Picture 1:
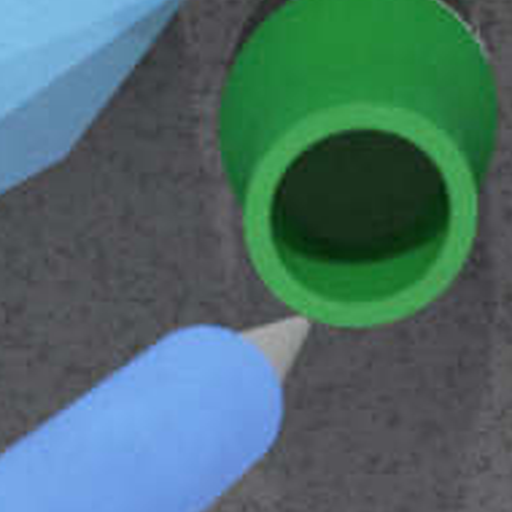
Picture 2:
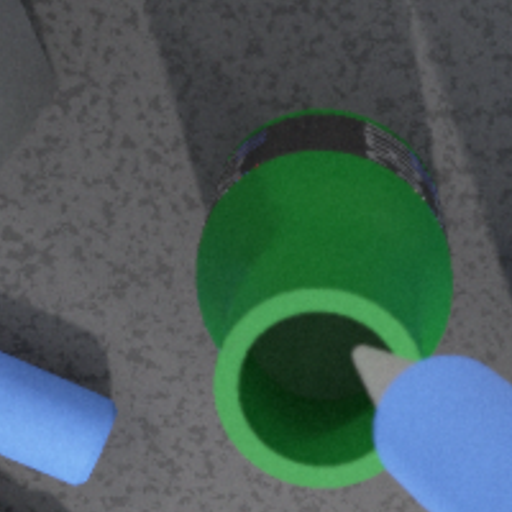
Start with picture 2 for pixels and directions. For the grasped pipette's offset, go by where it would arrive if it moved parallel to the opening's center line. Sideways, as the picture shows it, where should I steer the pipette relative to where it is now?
Further left
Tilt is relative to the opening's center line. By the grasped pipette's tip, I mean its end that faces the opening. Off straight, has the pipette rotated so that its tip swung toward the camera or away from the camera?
Away from the camera
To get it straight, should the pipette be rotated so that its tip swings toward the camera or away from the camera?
Toward the camera
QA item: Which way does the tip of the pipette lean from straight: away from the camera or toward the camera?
The tip leans 2° away from the camera.
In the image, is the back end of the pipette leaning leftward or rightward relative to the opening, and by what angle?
Rightward, 17°
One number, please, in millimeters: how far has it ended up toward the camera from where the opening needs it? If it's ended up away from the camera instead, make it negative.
+7.3 mm
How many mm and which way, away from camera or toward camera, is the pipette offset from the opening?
7.3 mm toward the camera.
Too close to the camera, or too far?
Too close.
